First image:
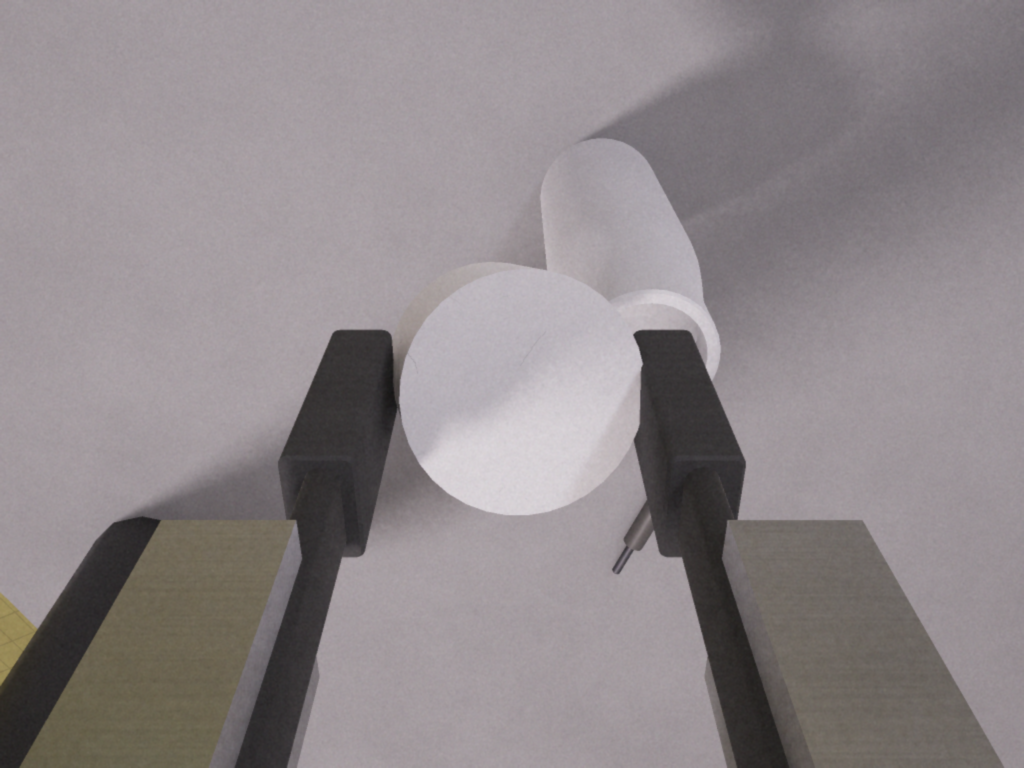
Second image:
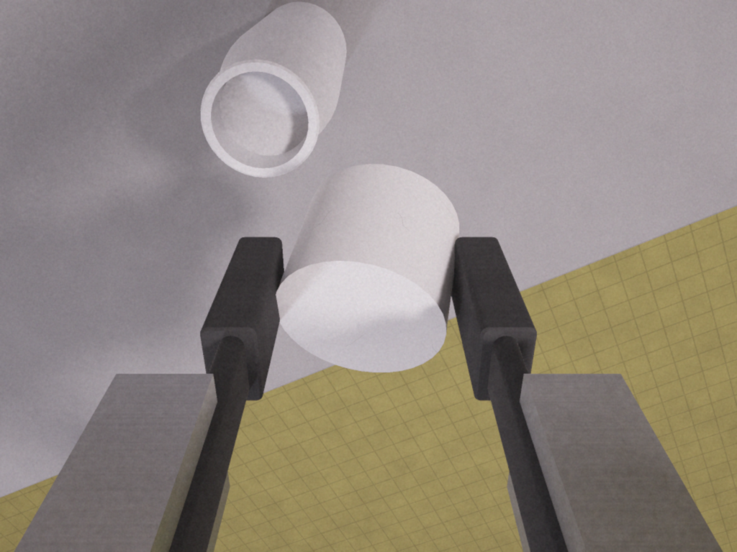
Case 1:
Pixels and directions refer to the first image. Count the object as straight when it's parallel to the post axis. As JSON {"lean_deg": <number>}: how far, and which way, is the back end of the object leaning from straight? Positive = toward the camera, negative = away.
{"lean_deg": 17}
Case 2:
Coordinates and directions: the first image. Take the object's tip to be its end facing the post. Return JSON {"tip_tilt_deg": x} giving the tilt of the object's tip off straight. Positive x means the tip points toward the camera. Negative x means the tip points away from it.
{"tip_tilt_deg": -17}
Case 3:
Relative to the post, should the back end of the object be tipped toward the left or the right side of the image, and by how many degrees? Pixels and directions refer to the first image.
Toward the left side, 14 degrees
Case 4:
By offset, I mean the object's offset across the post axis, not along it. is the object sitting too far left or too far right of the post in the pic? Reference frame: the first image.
too far left
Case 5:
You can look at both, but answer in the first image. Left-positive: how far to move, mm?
-32.2 mm
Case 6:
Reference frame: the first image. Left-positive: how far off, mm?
32.2 mm
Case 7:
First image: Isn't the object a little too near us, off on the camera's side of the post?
Yes
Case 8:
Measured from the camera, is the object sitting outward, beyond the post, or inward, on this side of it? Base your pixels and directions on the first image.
Inward
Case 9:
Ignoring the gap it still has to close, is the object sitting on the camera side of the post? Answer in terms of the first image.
Yes
